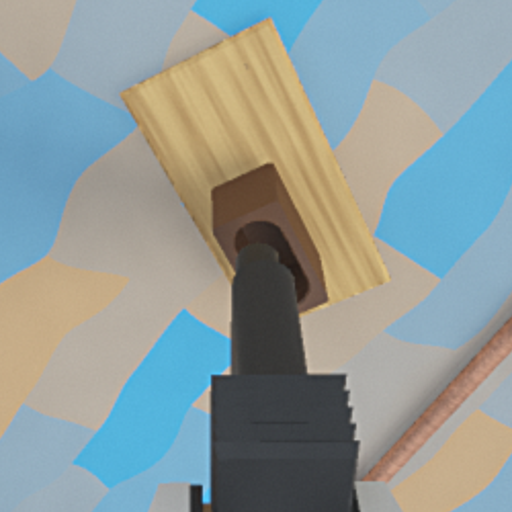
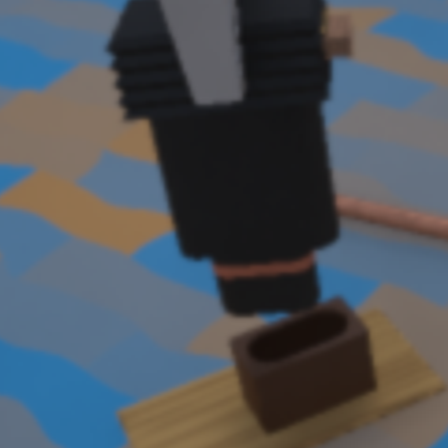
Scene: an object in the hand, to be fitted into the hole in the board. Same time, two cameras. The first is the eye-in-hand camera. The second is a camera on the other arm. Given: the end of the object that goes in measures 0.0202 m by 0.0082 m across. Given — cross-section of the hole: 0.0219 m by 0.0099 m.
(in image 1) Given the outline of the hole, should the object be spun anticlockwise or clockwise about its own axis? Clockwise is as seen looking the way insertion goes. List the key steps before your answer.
Across its leading end, its midline runs from (235, 286) to (276, 286)
Matched to the hole, that would run from (237, 294) to (275, 278)
So it's rolled about 27° clockwise
So: Anticlockwise
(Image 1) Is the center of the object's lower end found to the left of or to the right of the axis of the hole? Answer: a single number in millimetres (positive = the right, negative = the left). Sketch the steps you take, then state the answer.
Leading end at (256, 286), hole at (271, 266)
Gap along the axis ≈ 12.1 mm
Pushed straight in, it lands at (253, 252)
Its miss has a component of 17.2 px to the left
Scale that way ≈ 5.03 px/mm
Offset = 17.2 / 5.03 = 3.4 mm
So: -3.4
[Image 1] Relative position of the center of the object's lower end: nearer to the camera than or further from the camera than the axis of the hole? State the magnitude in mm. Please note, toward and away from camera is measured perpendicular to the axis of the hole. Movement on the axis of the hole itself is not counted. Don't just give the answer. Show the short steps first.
Image 1: leading end at (256, 286), hole at (271, 266)
Image 2: leading end at (272, 302), hole at (298, 335)
Let g be the gap along the axis, d the offset away from image 1's camera, and s the offset to the right in image 1
s ≈ -3.4 mm
In image 1 it looks 3.4 mm out along the axis: 0.54 g + 0.84 d + 0.01 s = 3.4
In image 2 it looks 7.3 mm out along the axis: 0.77 g - 0.03 d + 0.63 s = 7.3
Solving: g = 12.1 mm, d = -3.7 mm
So: 3.7 mm nearer
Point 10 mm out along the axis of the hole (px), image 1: (275, 294)
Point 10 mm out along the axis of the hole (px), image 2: (291, 297)
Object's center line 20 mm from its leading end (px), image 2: (255, 219)
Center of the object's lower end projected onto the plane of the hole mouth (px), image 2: (281, 348)
